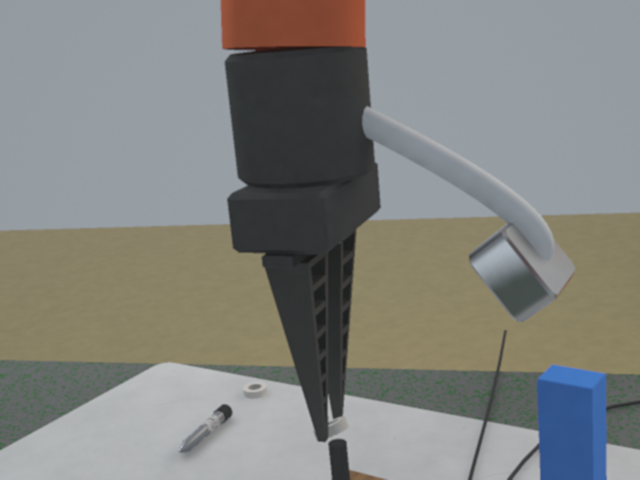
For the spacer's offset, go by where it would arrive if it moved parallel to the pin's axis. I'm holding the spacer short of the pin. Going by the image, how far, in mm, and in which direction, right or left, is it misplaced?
1.9 mm, left

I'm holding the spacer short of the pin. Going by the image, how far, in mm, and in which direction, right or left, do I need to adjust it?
1.9 mm, right

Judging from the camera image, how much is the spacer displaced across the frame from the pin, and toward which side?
1.9 mm toward the left

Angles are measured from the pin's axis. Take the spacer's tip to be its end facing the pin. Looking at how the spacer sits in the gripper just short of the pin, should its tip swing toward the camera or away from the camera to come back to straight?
Its tip should swing 19.1° away from the camera.

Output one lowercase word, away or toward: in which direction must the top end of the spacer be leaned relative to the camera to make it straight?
toward

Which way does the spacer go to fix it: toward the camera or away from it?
Away from the camera, 5.4 mm.

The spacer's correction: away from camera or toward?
Away from the camera.

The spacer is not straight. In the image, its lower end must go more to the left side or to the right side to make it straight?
left

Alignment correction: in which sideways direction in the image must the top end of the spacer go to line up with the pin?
Right
